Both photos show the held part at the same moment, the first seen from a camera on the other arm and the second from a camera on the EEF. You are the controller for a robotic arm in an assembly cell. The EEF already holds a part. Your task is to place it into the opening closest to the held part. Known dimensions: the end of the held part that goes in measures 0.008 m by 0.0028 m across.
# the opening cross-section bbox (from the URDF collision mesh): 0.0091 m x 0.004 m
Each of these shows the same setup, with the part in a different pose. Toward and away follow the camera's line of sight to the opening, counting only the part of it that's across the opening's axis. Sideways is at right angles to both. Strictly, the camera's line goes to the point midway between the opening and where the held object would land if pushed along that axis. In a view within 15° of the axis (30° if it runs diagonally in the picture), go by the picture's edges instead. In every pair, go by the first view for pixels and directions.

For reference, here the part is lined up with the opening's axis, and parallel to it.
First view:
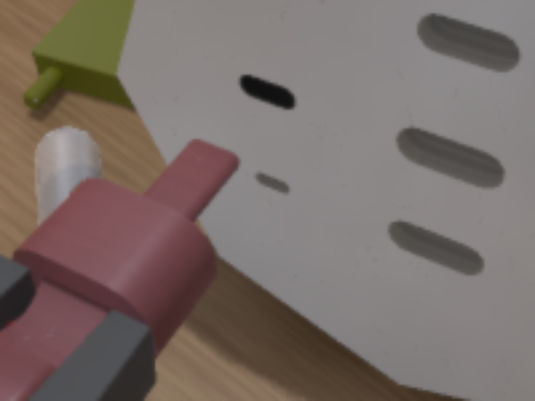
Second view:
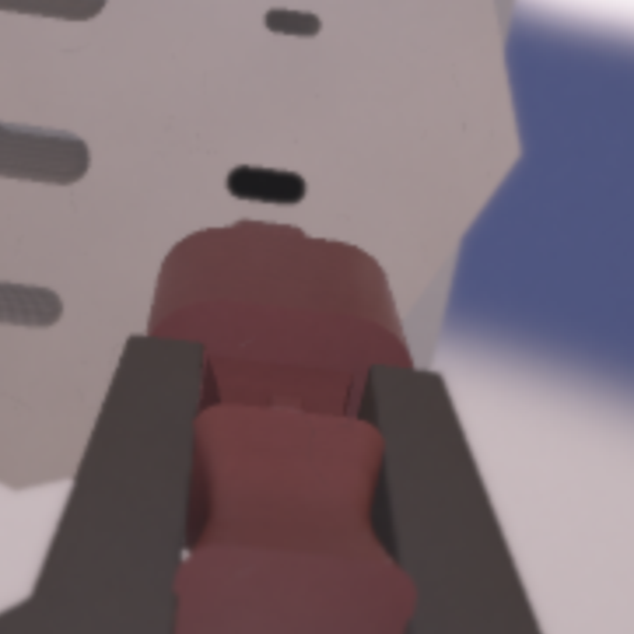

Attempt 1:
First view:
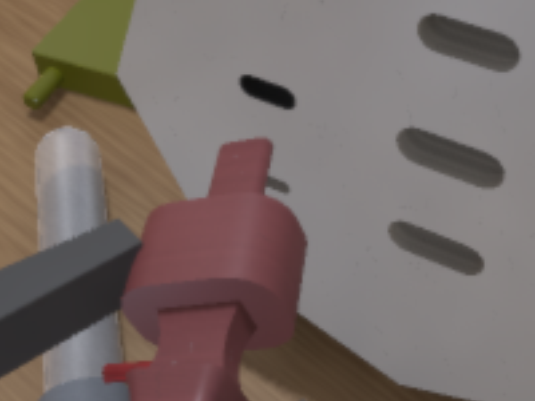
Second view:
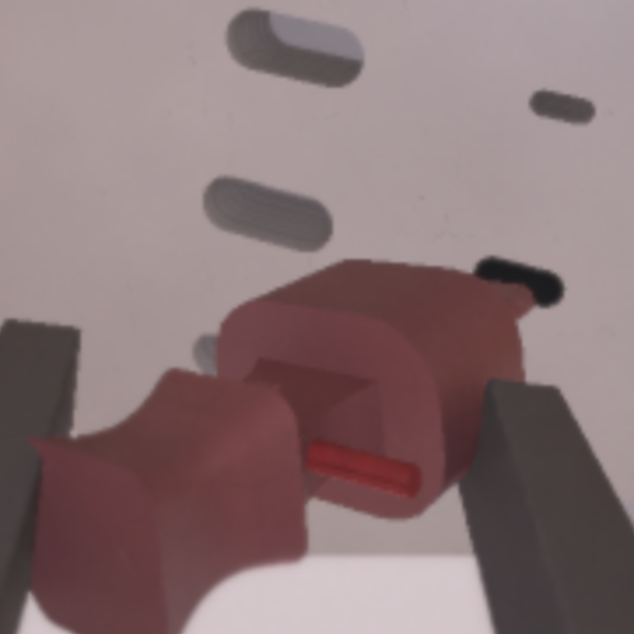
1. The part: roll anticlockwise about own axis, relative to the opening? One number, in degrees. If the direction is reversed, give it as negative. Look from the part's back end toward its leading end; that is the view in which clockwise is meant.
+18
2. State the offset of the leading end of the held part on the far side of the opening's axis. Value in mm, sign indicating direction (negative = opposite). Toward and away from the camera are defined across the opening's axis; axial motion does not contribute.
+1
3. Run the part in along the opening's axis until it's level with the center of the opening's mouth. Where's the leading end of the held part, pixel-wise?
[279, 106]
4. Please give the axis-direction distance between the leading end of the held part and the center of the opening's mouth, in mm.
9

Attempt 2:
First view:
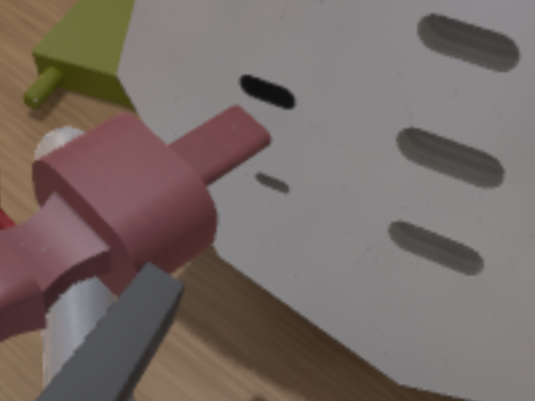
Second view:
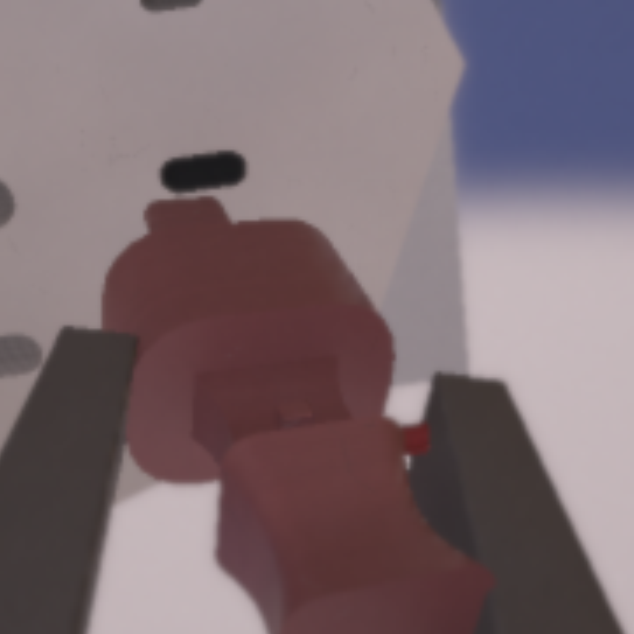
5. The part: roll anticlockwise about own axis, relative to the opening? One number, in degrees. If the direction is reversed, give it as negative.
-12
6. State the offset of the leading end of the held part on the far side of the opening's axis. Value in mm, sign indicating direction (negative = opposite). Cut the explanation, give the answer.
-1
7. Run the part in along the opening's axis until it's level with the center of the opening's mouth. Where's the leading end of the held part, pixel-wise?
[278, 93]
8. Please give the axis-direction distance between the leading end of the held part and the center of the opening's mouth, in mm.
7

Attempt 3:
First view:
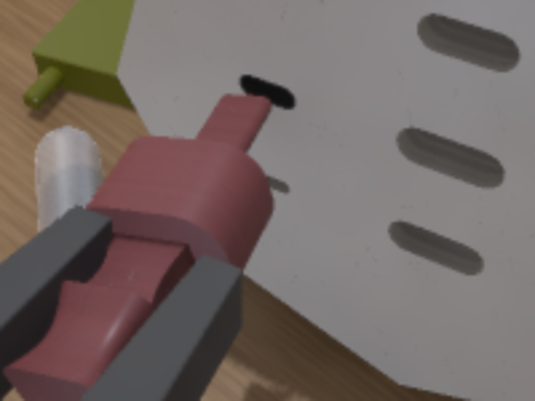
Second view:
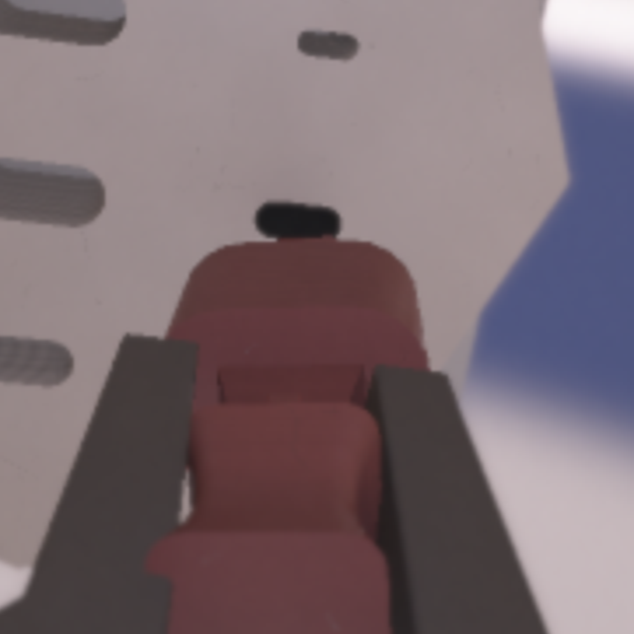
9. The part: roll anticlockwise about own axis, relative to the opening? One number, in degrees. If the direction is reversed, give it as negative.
+12
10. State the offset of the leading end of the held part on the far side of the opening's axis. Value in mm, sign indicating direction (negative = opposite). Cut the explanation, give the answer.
-1
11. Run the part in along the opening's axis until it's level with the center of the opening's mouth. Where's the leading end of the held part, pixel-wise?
[262, 84]
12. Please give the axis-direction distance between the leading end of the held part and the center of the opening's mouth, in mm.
4

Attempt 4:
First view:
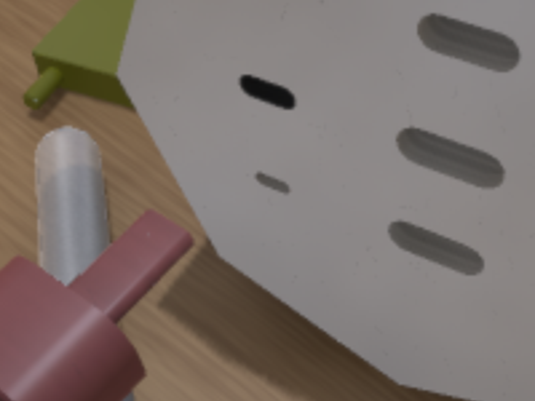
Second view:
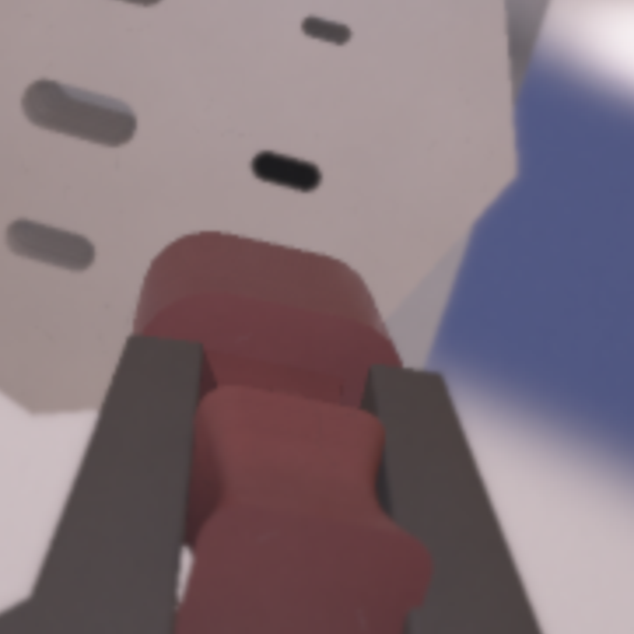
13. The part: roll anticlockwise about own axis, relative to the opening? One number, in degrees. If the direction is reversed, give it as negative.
0
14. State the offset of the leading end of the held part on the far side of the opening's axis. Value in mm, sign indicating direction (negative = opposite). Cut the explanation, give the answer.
-2
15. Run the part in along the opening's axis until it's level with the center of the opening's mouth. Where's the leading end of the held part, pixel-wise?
[281, 94]
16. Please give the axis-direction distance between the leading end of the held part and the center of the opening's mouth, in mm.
28
